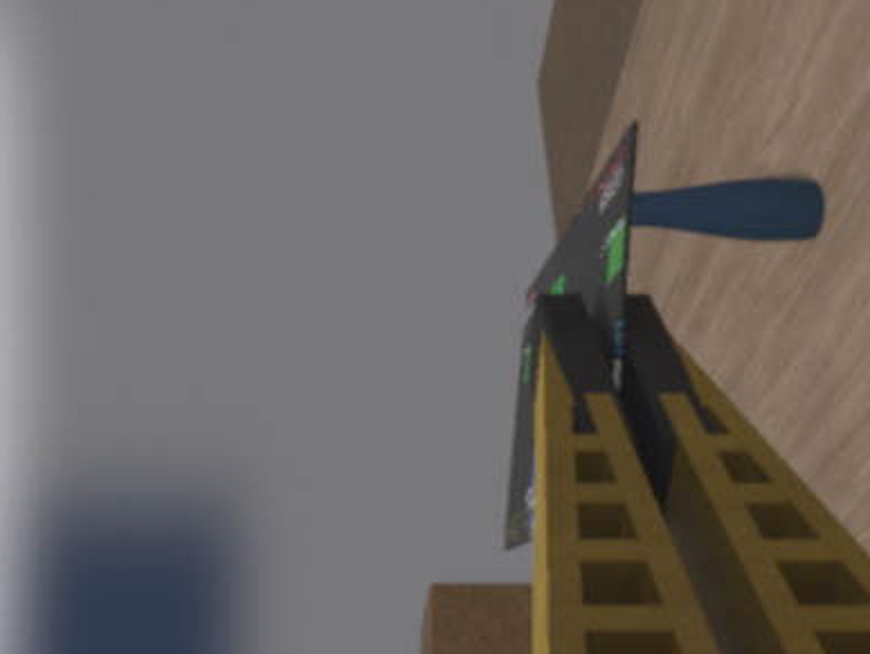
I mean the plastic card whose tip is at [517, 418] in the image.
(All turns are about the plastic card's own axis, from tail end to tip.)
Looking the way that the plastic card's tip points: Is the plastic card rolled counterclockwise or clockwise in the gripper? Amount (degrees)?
7° clockwise
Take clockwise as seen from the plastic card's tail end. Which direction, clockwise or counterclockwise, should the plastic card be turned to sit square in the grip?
counterclockwise
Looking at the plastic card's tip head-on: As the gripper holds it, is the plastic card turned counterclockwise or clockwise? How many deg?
7° counterclockwise
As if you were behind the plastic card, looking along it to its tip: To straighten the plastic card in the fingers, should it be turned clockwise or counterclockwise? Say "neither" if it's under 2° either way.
counterclockwise
